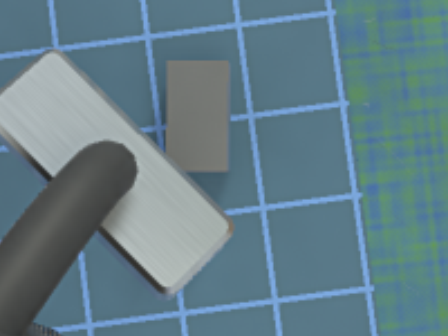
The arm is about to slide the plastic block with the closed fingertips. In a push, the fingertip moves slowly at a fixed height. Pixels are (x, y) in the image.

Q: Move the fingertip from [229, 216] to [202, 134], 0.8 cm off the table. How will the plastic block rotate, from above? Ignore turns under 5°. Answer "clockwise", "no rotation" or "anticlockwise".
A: no rotation
